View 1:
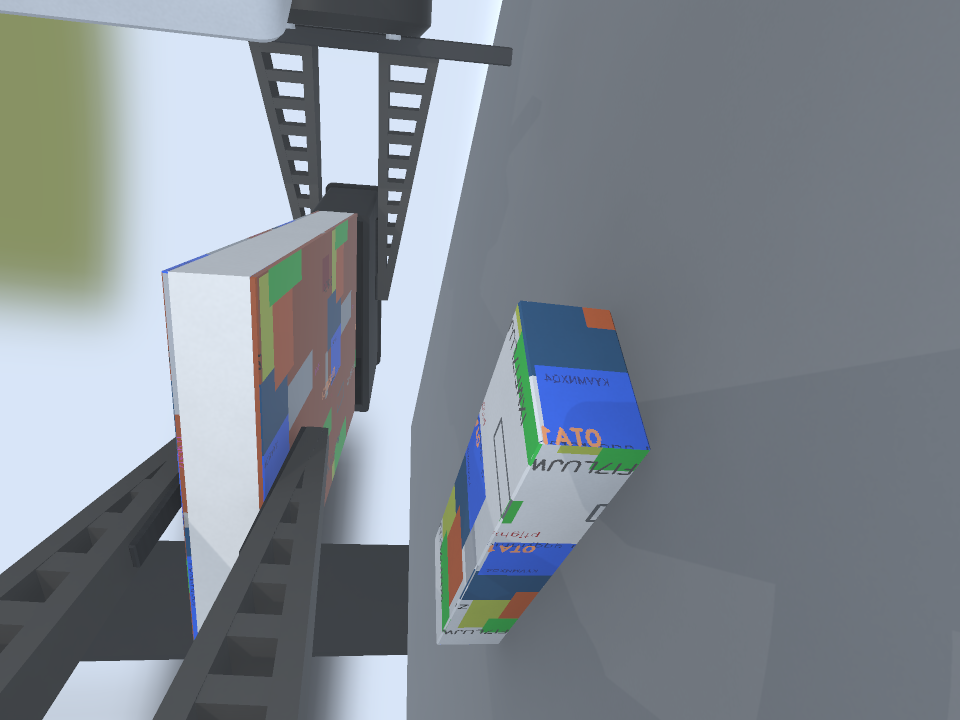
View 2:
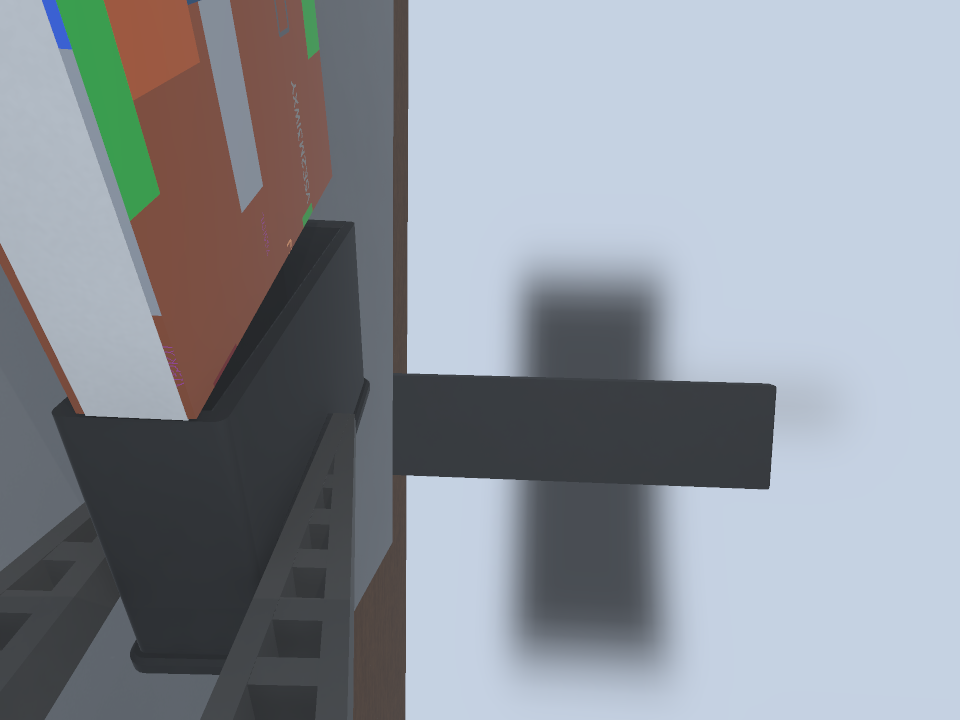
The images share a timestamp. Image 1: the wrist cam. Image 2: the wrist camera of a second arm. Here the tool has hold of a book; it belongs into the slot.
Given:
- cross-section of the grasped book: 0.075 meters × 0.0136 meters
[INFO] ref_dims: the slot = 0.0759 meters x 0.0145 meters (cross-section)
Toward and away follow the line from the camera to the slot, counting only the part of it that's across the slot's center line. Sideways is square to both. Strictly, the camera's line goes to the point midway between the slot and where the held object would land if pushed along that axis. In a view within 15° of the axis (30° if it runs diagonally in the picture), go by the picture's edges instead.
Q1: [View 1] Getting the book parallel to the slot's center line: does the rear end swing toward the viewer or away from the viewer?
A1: Away
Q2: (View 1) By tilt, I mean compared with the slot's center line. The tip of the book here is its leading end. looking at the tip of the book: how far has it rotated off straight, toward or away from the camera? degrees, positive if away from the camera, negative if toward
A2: +8°
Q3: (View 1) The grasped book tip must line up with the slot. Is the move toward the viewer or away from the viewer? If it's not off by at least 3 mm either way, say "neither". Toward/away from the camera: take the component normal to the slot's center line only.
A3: Away
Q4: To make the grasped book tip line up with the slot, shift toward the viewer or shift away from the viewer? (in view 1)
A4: Away
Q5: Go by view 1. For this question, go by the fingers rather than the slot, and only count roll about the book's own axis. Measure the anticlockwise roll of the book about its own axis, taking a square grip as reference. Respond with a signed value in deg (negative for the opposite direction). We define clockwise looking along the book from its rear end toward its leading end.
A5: 0
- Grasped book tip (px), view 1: (337, 315)
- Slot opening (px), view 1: (341, 320)
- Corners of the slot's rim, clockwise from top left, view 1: (318, 220), (360, 223), (361, 405), (325, 404)
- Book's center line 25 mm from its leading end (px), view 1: (325, 333)
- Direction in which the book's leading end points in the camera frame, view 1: [-0.09, -0.31, 0.95]
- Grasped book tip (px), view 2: (243, 259)
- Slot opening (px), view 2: (254, 285)
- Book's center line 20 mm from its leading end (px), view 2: (217, 137)
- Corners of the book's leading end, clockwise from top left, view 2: (268, 173), (332, 177), (196, 420), (76, 415)
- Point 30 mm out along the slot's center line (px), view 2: (226, 102)
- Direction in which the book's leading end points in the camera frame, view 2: [-0.06, 0.79, 0.62]
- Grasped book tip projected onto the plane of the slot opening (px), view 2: (249, 295)
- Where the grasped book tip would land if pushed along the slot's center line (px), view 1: (339, 309)
